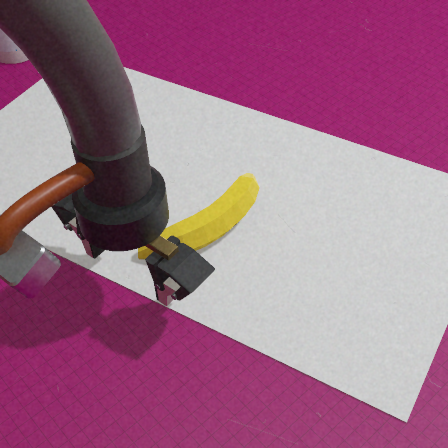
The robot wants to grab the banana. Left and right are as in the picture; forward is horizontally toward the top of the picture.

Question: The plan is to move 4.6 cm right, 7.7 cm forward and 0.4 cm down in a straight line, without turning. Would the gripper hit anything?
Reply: Yes.
